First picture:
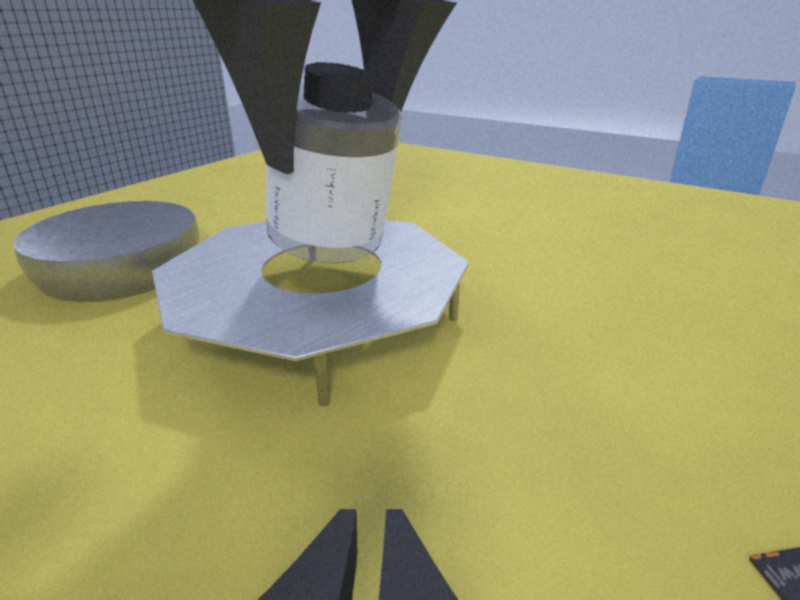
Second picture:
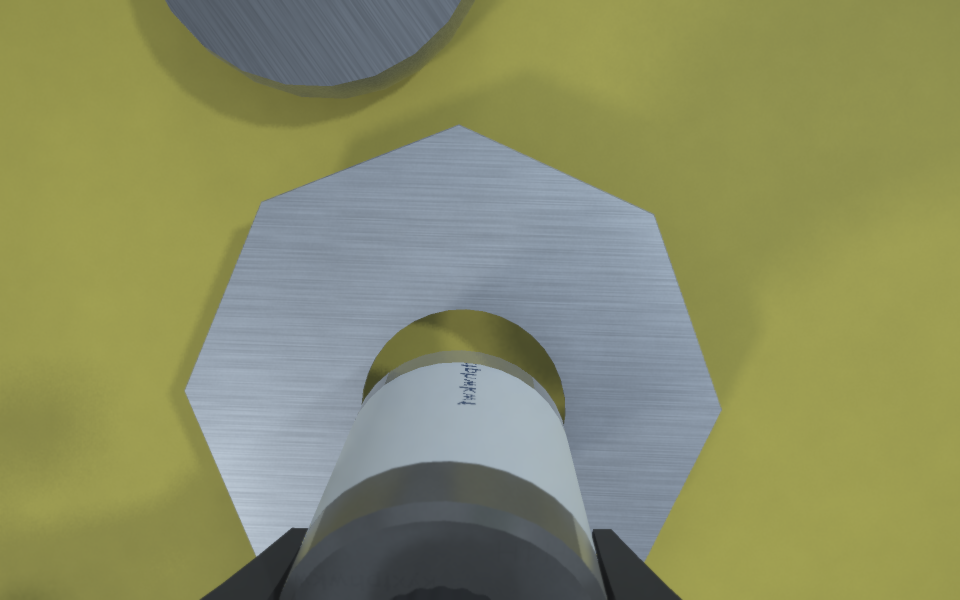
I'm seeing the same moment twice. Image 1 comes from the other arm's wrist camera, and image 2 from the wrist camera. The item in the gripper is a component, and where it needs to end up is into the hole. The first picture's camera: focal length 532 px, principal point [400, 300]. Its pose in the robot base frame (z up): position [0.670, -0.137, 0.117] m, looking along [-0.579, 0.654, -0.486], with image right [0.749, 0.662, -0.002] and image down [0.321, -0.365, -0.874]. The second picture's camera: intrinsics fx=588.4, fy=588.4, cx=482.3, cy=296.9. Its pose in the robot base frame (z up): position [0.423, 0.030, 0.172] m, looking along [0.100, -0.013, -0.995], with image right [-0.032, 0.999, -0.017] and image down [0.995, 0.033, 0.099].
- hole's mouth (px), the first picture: [322, 265]
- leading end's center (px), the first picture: [325, 234]
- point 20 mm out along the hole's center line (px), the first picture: [319, 229]
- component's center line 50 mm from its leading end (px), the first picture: [334, 135]
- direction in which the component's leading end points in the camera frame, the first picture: [-0.16, 0.80, 0.58]
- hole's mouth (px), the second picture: [463, 410]
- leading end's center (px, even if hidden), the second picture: [459, 445]
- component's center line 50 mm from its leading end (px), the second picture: [448, 586]
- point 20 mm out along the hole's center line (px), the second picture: [459, 432]
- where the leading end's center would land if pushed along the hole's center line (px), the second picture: [462, 423]
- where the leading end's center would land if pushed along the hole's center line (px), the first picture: [327, 267]
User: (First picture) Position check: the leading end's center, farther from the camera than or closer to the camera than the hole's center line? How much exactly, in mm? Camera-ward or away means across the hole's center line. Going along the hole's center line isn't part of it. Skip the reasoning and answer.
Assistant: closer, 3.1 mm
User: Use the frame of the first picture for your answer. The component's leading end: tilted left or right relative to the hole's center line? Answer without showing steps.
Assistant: left
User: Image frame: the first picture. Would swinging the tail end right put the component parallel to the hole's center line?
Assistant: no
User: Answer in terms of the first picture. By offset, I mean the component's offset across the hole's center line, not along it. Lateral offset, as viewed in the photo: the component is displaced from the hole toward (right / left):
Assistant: Right
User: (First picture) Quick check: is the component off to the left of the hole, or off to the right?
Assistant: It's off to the right.
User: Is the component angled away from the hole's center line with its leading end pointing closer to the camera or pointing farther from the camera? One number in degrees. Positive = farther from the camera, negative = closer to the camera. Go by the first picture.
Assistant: 8
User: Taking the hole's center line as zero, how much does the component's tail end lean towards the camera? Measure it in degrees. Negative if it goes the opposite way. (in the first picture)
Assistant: 8
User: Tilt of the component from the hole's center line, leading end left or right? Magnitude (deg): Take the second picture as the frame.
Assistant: left, 3°
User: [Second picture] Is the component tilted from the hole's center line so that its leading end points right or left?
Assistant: left
